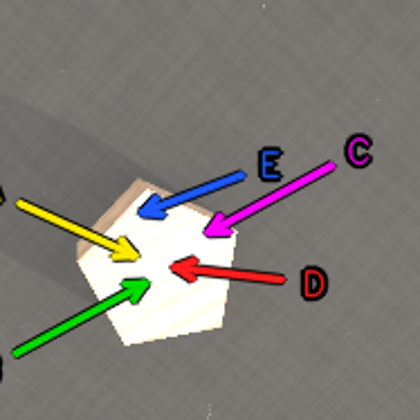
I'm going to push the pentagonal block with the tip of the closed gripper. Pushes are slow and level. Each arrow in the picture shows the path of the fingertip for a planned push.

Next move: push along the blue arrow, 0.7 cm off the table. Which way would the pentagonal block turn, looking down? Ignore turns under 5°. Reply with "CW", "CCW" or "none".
CCW
